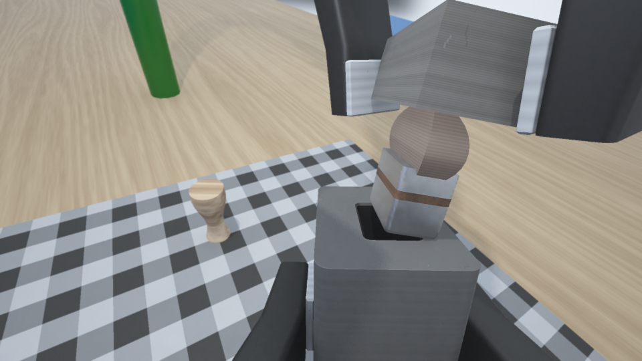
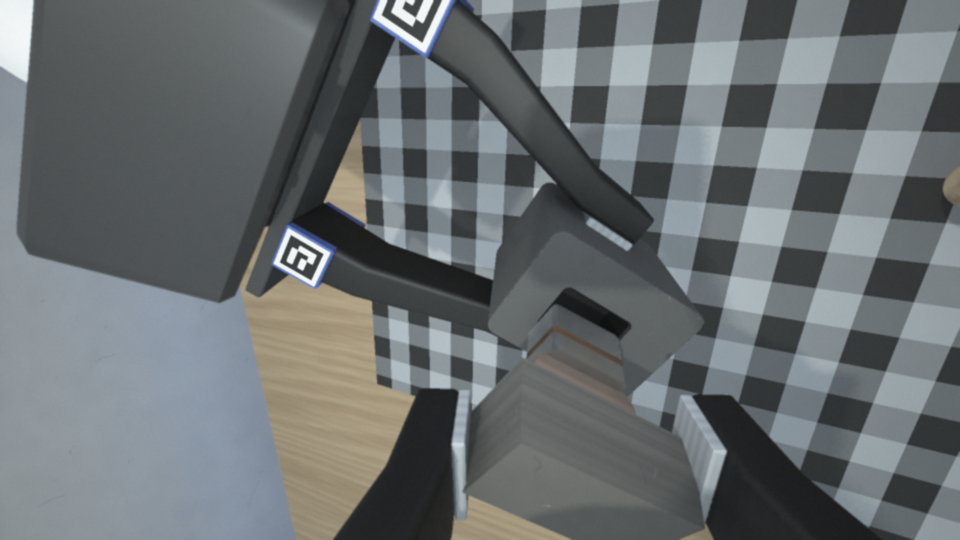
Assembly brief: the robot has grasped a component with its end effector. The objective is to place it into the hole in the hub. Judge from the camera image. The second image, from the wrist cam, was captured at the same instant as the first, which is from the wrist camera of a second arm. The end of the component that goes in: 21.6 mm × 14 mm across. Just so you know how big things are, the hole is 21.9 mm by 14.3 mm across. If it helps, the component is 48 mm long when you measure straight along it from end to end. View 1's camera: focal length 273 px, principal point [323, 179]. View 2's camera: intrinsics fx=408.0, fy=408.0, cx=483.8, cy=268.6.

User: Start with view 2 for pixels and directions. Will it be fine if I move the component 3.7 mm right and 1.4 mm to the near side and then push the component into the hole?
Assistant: Not yet. Tilt the component's back end 7° right and 7° to the near side, pivoting on its tip. Then make that move, and slide it straight in.
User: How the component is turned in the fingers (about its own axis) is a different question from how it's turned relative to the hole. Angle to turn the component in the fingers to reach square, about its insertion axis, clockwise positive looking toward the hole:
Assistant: -29°
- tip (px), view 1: [399, 217]
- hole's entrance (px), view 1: [385, 219]
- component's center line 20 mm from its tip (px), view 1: [419, 150]
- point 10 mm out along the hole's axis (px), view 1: [388, 187]
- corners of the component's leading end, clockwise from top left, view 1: [369, 200], [409, 206], [436, 239], [385, 232]
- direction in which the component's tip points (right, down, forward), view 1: [-0.18, 0.93, 0.31]
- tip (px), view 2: [572, 334]
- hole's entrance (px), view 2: [584, 325]
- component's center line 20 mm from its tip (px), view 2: [574, 391]
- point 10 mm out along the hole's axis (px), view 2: [589, 346]
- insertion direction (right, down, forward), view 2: [0.07, -0.44, 0.89]
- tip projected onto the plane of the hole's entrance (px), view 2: [572, 331]
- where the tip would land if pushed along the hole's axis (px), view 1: [398, 221]
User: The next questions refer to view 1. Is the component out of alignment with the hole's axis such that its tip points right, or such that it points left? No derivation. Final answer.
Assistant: left
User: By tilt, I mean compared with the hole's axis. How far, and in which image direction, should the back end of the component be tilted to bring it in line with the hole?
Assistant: 9° to the left
